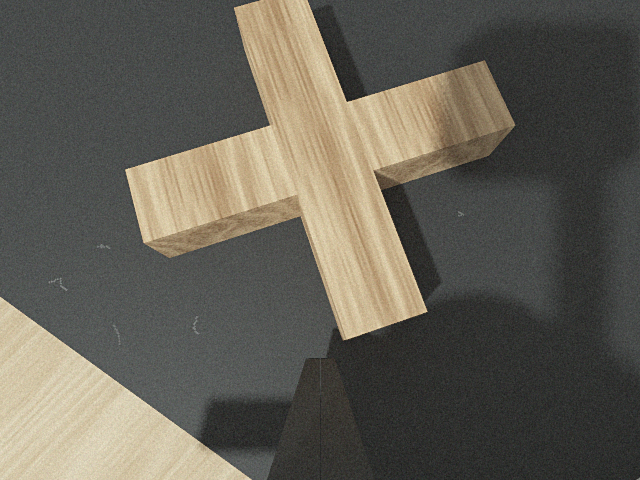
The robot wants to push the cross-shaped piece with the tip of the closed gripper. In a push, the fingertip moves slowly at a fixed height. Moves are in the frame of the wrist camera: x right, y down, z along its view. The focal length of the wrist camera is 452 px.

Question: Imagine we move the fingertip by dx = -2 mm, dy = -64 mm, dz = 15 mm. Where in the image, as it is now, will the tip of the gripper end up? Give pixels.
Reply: (313, 137)

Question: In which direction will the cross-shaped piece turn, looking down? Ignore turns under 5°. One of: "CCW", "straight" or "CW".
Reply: straight
